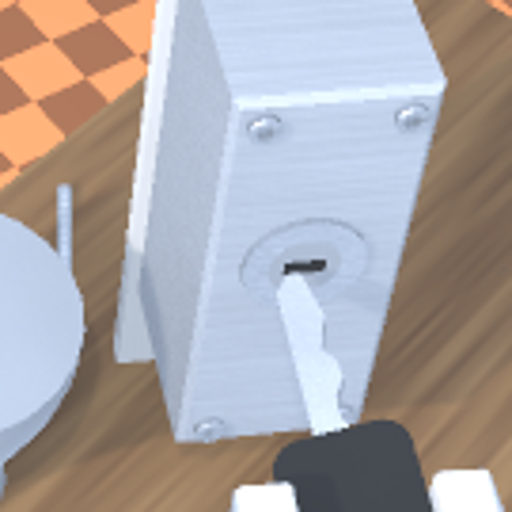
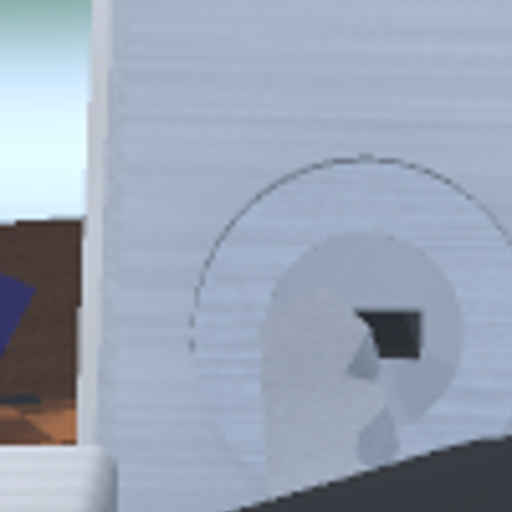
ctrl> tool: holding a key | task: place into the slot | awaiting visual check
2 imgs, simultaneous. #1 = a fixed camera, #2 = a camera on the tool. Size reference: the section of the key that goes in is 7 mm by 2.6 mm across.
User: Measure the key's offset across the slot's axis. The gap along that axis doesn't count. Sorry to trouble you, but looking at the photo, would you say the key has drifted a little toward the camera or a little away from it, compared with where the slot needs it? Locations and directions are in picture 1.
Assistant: toward

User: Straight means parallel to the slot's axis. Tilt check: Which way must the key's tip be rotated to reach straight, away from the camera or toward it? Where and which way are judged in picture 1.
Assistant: The tip must be rotated 5° away from the camera.

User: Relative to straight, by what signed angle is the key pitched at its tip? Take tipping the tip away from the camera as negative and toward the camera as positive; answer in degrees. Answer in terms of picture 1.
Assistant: +5°

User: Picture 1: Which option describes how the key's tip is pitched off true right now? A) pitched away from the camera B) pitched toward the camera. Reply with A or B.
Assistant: B

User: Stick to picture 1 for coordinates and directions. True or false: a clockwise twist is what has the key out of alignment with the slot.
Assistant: False

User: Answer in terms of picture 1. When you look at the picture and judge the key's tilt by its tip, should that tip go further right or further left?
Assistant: The tip should go further left.

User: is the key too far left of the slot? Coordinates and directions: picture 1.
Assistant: yes
